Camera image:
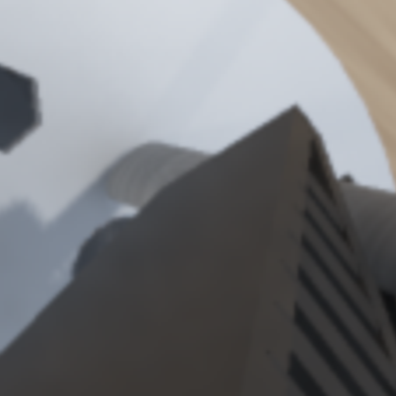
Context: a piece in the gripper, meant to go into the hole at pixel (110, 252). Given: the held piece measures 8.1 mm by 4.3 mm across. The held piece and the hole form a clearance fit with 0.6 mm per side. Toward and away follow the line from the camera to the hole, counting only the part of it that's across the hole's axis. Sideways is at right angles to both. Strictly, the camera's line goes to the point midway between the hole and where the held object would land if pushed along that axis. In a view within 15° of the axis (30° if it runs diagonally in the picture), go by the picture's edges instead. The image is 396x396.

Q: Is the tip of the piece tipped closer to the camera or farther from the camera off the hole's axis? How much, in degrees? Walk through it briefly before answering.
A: If it were straight, the piece would be seen about 22° from end-on
It's seen about 22° from end-on
Its tail end leans 22 - 22 = 0°
Final answer: 0°

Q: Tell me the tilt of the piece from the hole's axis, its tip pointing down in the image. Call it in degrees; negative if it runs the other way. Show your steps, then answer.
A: Tip at (136, 171)
50 mm back along its center line: (377, 236)
If it were straight, that would be at (383, 232)
The difference has a component of 5.9 px down in the image
At about 13.6 px/mm, that's 5.9 / 13.6 = 0.4 mm
Its tail end leans asin(0.4 / 50) = 0° that way
Final answer: 0

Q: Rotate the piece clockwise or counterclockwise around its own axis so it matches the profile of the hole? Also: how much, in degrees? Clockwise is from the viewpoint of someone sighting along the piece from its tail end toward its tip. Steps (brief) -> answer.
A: Across its tip, its midline runs from (109, 197) to (164, 146)
Matched to the hole, that would run from (108, 196) to (164, 146)
So it's rolled about 1° counterclockwise
Final answer: 1° clockwise

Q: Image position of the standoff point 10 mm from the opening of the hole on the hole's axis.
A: (146, 266)

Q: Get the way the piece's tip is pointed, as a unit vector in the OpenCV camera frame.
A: [-0.45, 0.07, 0.89]

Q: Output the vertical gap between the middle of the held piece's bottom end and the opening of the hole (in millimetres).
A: 1.3

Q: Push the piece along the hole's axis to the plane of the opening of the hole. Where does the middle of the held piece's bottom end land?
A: (132, 170)
